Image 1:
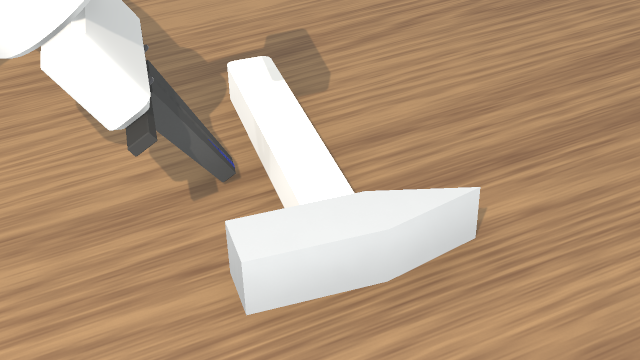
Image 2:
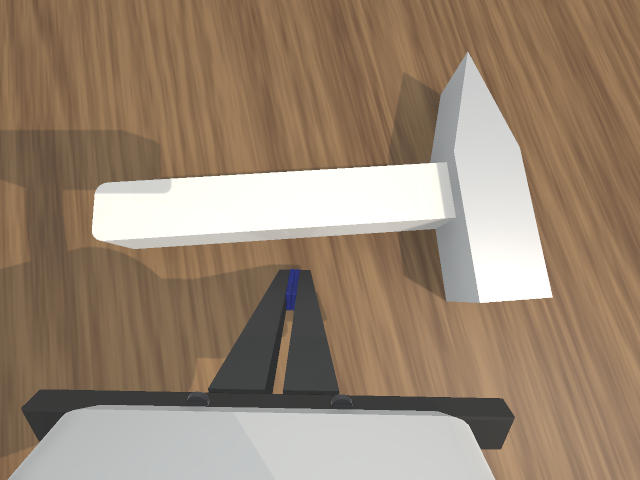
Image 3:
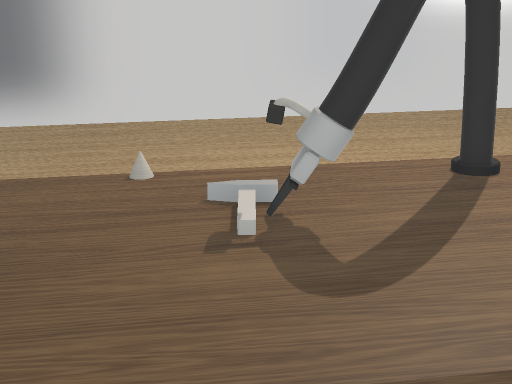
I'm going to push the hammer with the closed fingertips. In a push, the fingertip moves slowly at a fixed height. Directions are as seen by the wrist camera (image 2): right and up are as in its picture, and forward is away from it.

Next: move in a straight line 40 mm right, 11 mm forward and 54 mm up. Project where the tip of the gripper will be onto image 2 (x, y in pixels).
(372, 172)

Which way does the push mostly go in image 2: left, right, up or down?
up

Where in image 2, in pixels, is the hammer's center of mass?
(459, 201)

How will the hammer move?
It slides, and turns clockwise by about 35° (seen from above).

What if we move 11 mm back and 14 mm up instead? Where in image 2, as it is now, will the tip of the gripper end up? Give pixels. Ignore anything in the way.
(293, 248)

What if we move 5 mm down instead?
(295, 286)

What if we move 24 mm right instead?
(344, 276)

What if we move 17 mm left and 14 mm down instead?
(259, 304)

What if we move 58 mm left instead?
(177, 276)
